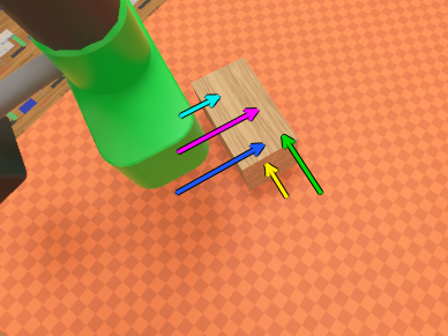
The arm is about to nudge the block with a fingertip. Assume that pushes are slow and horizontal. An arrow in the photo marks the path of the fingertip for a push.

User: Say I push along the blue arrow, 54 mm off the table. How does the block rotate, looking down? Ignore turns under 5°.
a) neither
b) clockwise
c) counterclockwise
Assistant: c
